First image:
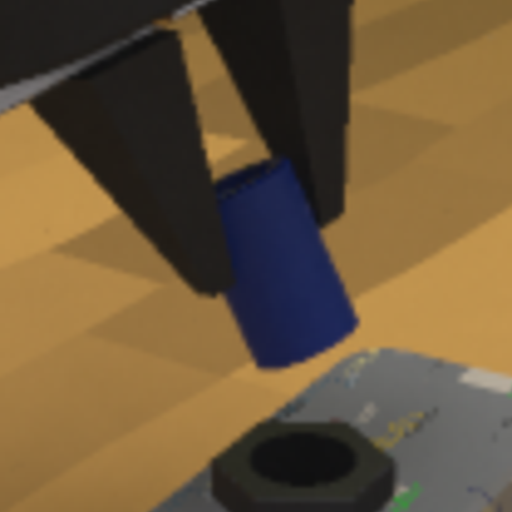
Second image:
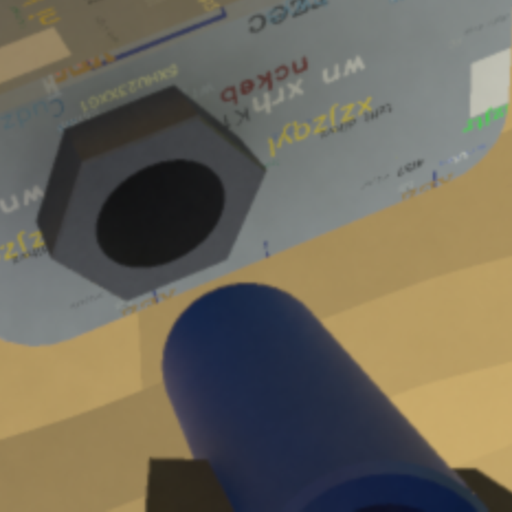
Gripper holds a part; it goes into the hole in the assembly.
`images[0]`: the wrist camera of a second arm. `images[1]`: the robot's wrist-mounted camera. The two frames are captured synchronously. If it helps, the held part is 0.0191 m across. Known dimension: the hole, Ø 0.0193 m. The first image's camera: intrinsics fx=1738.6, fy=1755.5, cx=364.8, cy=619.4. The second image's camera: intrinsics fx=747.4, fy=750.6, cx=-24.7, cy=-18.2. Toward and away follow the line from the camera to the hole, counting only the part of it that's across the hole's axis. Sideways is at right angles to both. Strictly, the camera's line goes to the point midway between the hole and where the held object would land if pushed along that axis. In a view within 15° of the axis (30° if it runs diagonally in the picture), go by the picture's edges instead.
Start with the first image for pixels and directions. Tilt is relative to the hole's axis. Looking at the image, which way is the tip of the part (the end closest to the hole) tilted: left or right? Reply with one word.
right

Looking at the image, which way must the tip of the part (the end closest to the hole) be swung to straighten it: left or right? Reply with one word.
left

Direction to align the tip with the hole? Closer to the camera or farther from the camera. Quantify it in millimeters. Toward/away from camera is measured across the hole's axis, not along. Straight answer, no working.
1.0 mm farther

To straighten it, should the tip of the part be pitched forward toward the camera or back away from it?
The tip should be pitched back away from the camera.
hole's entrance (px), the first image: (303, 458)
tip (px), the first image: (307, 343)
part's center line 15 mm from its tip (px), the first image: (270, 262)
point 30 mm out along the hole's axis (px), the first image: (302, 300)
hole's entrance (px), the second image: (161, 215)
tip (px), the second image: (245, 364)
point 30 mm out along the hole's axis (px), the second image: (286, 417)
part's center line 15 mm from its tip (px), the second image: (302, 455)
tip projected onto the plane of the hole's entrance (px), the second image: (159, 223)
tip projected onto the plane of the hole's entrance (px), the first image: (307, 461)
